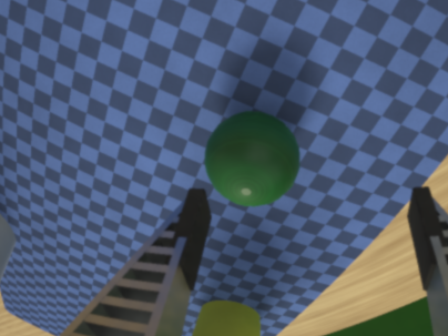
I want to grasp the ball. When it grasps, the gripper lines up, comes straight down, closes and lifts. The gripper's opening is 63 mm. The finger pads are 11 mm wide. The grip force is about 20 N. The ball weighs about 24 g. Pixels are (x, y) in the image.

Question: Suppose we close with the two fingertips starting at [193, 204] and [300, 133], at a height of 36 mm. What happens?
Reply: It slips out of the fingers as they lift.
